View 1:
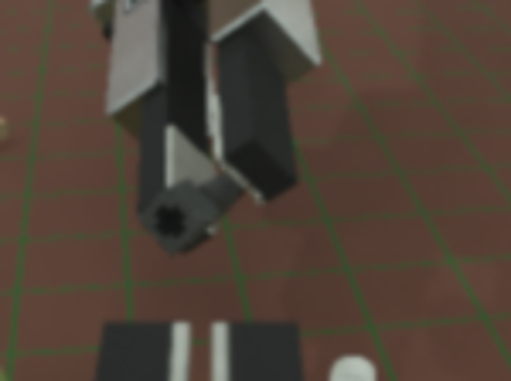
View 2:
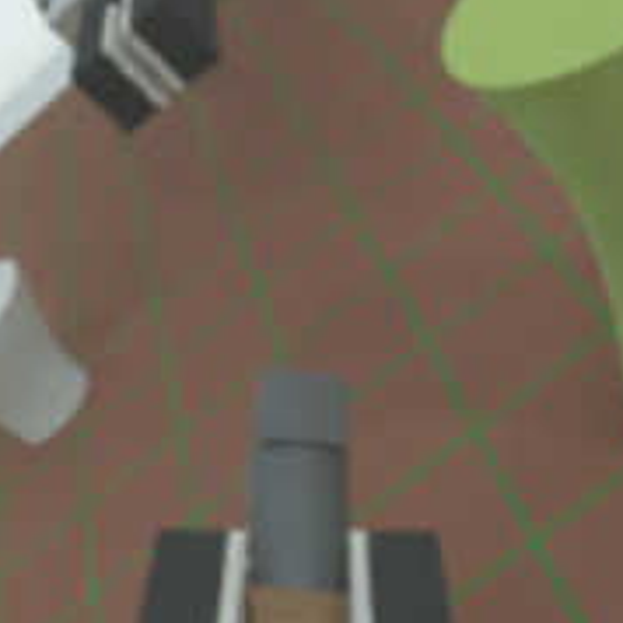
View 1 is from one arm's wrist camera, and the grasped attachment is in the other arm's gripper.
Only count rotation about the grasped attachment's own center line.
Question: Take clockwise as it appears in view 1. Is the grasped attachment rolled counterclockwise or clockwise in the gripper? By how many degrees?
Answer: Counterclockwise, 12°
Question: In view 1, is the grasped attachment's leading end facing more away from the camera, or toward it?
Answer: Toward
